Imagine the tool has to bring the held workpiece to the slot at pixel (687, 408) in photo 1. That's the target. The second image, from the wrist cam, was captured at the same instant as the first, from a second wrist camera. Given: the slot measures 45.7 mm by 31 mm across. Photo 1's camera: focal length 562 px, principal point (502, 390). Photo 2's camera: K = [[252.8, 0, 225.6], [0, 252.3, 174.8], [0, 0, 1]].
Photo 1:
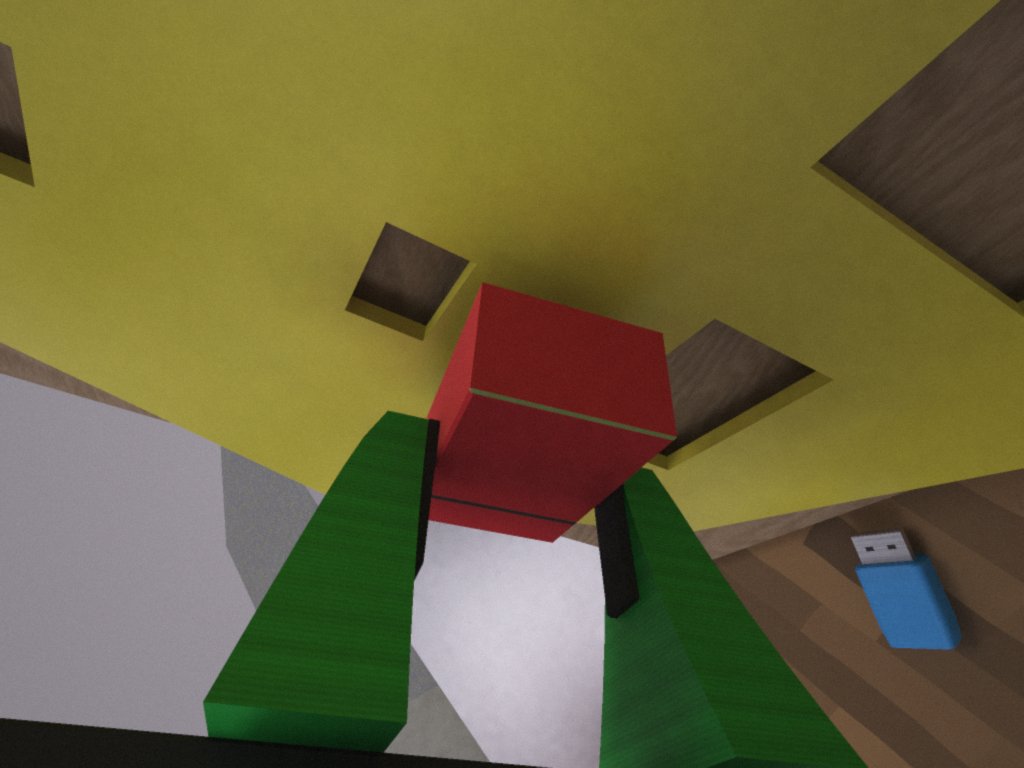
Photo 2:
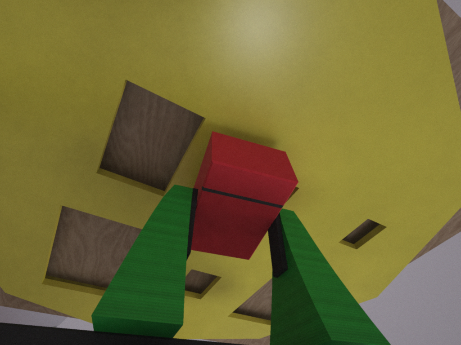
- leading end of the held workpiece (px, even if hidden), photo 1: (526, 384)
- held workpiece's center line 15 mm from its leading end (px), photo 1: (522, 456)
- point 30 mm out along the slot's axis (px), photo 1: (707, 545)
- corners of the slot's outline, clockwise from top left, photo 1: (565, 432), (714, 318), (834, 379), (668, 470)
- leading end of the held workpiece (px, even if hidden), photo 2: (230, 184)
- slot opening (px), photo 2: (147, 147)
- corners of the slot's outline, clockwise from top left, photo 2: (125, 79), (205, 118), (163, 196), (96, 173)
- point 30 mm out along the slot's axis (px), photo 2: (128, 195)
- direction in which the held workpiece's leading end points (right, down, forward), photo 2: [-0.04, -0.60, 0.80]
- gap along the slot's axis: 0.74 cm
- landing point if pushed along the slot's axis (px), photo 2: (229, 174)
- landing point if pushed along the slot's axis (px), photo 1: (527, 354)
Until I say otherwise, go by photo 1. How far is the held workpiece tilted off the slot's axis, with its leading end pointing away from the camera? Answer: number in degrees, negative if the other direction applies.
-0.5
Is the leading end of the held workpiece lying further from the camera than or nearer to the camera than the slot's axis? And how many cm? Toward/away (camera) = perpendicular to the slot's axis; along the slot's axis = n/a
2.11 cm nearer
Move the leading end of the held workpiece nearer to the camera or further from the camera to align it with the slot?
further
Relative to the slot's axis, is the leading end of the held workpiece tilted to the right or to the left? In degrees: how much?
0.6° left
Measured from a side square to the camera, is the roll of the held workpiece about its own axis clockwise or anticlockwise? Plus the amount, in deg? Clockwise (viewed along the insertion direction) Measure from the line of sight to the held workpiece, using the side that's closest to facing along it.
18.6° clockwise
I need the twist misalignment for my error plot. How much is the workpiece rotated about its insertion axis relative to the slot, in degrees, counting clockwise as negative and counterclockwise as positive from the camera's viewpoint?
10.7°
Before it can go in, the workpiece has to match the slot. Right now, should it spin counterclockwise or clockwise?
clockwise
